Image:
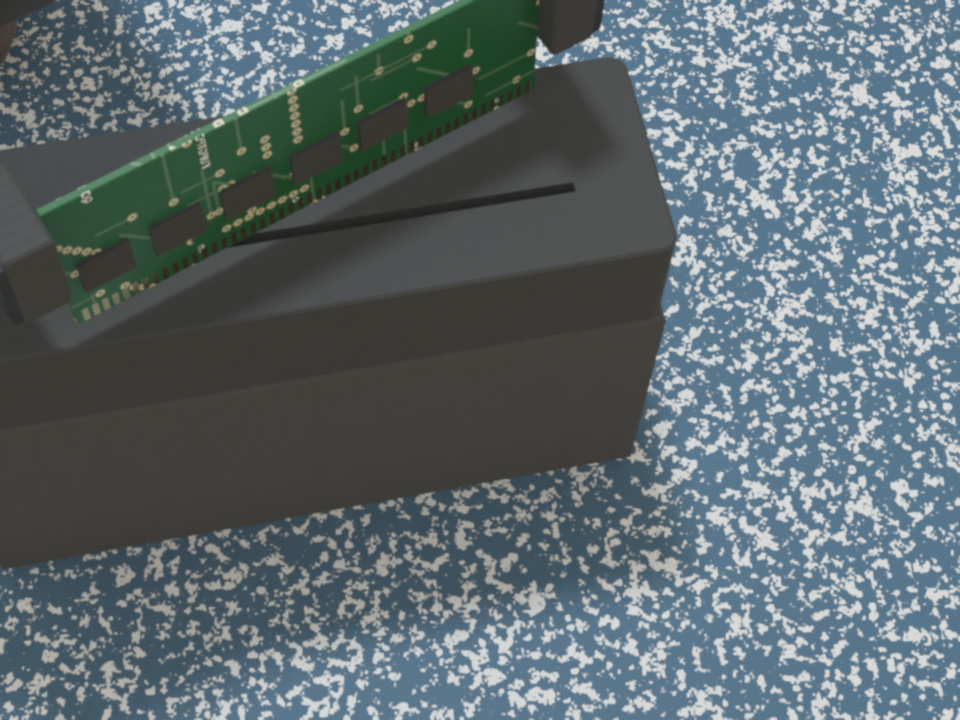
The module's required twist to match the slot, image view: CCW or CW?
CW

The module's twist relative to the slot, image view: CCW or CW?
CCW

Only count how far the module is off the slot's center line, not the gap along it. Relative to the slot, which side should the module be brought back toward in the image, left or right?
Right

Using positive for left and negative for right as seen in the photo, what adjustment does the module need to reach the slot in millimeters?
-1 mm

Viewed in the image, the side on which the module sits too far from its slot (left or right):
Left

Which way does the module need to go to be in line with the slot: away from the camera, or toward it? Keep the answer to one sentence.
It needs to go toward the camera.

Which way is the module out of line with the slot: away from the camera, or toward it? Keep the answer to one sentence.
It is out of line away from the camera.

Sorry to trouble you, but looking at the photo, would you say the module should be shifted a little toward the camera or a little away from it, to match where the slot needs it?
toward

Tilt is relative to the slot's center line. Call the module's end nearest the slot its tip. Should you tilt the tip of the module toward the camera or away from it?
away

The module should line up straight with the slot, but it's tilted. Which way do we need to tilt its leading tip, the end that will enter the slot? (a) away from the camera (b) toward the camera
a
